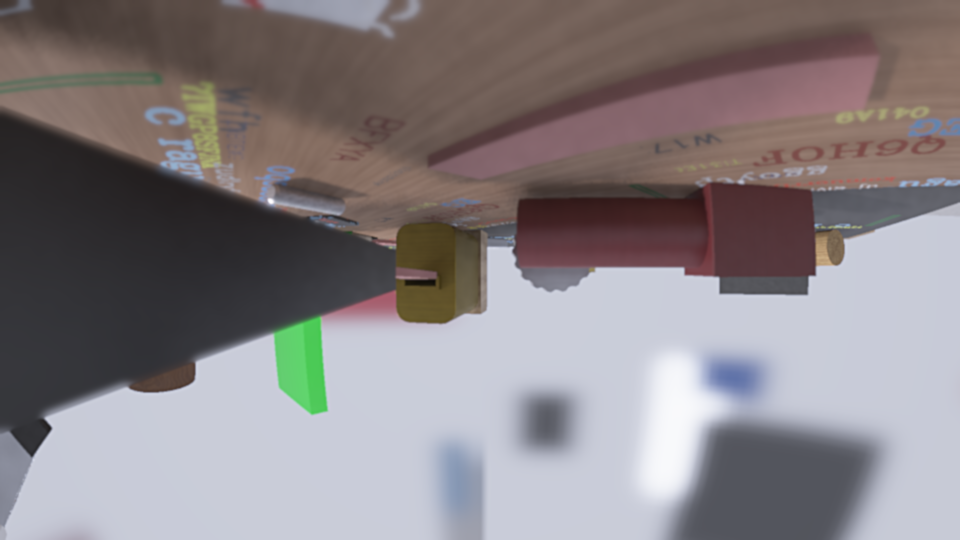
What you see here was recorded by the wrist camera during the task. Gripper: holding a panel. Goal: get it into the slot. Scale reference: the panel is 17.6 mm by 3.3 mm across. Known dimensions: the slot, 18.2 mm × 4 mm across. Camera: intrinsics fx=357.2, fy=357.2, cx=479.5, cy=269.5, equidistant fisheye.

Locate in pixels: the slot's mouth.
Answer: (419,282)
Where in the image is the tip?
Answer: (420,275)
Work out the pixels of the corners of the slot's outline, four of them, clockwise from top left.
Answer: (404,278), (435,279), (435,286), (404,286)
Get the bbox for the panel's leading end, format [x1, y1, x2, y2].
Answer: [404, 272, 436, 278]
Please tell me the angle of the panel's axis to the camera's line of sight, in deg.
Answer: 19
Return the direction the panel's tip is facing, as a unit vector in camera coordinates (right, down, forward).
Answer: [0.16, 0.04, 0.99]
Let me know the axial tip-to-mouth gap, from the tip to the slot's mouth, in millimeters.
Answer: 7.3
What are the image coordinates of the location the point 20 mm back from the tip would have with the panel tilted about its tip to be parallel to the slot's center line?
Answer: (405,276)
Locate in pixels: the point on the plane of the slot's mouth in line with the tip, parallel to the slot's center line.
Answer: (424,275)
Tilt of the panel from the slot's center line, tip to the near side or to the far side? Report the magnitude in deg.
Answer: 2 degrees to the far side
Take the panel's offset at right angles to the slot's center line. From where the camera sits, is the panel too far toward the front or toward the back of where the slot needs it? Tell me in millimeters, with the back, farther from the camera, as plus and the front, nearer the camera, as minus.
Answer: -3.3 mm
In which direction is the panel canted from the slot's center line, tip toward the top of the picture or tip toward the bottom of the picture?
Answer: down
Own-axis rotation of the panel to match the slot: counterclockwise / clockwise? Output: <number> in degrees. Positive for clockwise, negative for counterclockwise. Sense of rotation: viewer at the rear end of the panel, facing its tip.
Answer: 0
